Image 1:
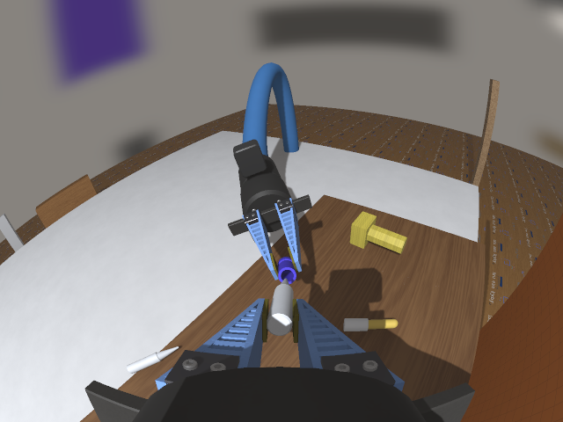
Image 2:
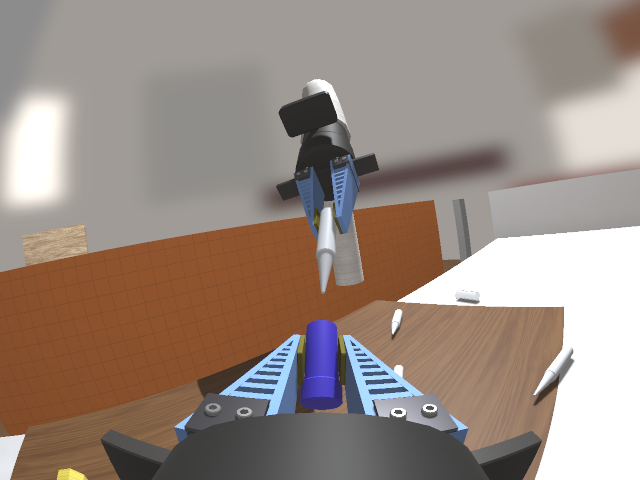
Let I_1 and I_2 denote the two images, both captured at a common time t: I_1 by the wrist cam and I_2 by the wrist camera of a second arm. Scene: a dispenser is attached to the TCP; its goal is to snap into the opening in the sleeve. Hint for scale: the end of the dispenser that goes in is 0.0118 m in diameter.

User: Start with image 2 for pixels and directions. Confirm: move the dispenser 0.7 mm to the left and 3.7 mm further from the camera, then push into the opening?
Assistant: Not yet. Tilt the dispenser's tail end 3° to the left, pivoting on its tip. Then make that move, and guide it straight in.
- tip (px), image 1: [285, 279]
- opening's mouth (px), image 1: [287, 275]
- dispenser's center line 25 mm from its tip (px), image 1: [284, 289]
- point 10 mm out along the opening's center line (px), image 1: [287, 278]
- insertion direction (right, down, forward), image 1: [0.00, 0.00, 1.00]
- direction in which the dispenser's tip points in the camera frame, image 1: [0.06, -0.01, 1.00]
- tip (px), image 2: [323, 292]
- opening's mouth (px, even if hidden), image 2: [321, 328]
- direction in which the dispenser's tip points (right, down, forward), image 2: [-0.06, 0.63, -0.77]
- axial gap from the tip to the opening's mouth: 23.9 mm
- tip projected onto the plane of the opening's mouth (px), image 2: [323, 324]
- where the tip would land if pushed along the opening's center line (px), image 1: [285, 272]
